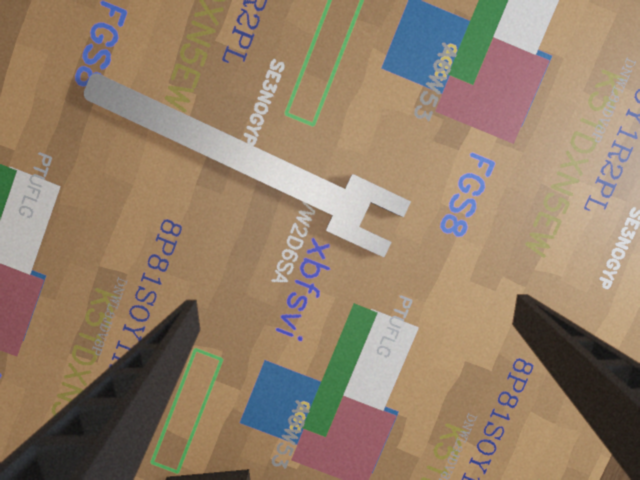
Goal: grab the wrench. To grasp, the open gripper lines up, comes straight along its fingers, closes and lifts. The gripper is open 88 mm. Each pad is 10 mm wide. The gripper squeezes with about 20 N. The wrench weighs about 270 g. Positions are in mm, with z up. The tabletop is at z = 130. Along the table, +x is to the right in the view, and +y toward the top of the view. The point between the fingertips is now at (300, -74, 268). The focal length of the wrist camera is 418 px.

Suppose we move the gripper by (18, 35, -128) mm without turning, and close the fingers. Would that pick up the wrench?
No.

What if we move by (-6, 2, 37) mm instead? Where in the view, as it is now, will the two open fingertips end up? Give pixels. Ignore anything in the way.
(110, 355) and (571, 347)

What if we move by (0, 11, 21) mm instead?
(170, 292) and (559, 285)

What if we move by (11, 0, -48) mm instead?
(260, 282) and (484, 278)

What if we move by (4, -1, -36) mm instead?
(238, 291) and (480, 287)

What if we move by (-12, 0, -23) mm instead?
(183, 296) and (447, 292)

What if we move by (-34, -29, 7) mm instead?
(66, 429) and (394, 423)

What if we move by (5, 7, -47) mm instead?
(245, 264) and (471, 260)

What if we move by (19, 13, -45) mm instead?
(280, 250) and (510, 247)
